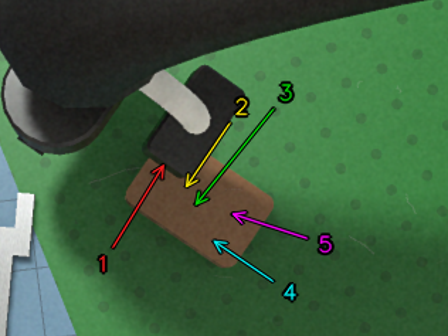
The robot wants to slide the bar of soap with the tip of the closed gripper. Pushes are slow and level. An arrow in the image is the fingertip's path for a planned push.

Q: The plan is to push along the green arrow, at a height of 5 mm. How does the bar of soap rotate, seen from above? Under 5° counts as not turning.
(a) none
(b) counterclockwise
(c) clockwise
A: a
